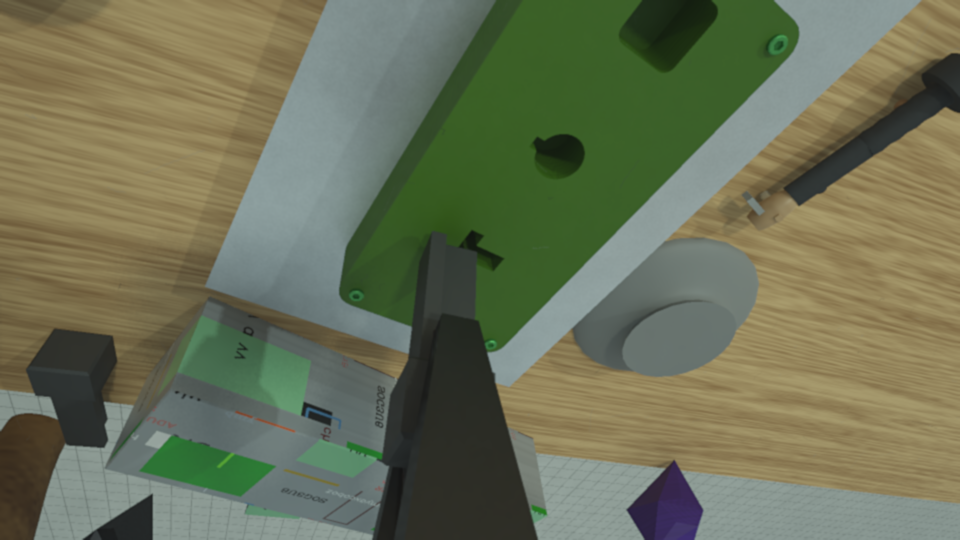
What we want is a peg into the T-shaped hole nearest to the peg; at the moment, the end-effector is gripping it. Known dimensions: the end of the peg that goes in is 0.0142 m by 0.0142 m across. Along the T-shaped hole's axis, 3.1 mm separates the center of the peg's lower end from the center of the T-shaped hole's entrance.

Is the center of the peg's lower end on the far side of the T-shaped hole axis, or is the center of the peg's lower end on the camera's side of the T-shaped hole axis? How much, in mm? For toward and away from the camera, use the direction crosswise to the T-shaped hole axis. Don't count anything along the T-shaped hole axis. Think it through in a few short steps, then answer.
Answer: Tip at (449, 250), T-shaped hole at (478, 256)
Gap along the axis ≈ 3.1 mm
Pushed straight in, it lands at (449, 243)
Its miss has a component of 16.0 px towards the camera
Scale that way ≈ 2.65 px/mm
Offset = 16.0 / 2.65 = 6.0 mm
Answer: 6.0 mm to the camera's side
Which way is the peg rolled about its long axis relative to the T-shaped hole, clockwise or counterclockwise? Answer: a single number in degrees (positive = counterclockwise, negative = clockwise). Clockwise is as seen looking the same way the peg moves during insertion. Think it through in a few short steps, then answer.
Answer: Across its tip, its midline runs from (428, 245) to (470, 255)
Matched to the T-shaped hole, that would run from (430, 241) to (468, 258)
So it's rolled about 14° counterclockwise
Answer: +14
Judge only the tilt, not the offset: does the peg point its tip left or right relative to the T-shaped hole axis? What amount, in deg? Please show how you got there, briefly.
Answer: Tip at (449, 250)
10 mm back along its center line: (448, 278)
If it were straight, that would be at (451, 273)
The difference has a component of 4.4 px left
At about 3.72 px/mm, that's 4.4 / 3.72 = 1.2 mm
Its tail end leans asin(1.2 / 10) = 7° that way, so its tip points right
Answer: 7 degrees right
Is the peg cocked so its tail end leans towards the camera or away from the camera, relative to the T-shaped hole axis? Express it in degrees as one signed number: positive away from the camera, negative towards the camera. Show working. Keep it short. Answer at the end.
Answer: If it were straight, the peg would be seen about 39° from end-on
It's seen about 50° from end-on
Its tail end leans 50 - 39 = 11° away from the camera, so its tip points towards the camera
Answer: +11
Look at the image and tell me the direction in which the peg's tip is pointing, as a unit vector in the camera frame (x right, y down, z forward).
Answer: [0.02, -0.79, 0.62]
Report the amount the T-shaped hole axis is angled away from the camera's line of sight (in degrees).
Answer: 40
